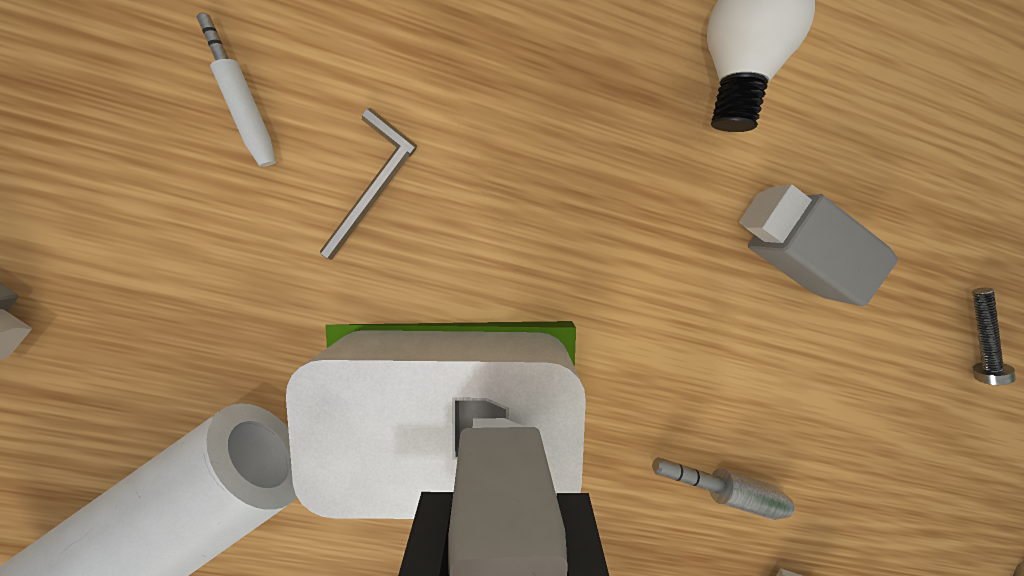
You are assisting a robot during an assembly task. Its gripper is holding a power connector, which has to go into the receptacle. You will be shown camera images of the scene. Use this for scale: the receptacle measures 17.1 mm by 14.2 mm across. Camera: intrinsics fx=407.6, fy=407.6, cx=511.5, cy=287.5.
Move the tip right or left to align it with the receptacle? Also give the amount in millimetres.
Left, 5 mm
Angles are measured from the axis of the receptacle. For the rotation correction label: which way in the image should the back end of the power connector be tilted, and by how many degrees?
Left, 3°
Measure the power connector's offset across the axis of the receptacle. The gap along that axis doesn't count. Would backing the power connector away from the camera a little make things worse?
Yes
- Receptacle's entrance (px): x=480, y=429
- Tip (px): x=498, y=446
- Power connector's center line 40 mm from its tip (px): x=505, y=568
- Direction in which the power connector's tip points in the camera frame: [-0.06, -0.16, 0.98]
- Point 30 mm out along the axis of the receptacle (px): x=470, y=501
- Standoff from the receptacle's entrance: 3 mm
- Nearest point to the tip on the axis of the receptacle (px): x=479, y=433
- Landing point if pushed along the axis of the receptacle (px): x=498, y=441
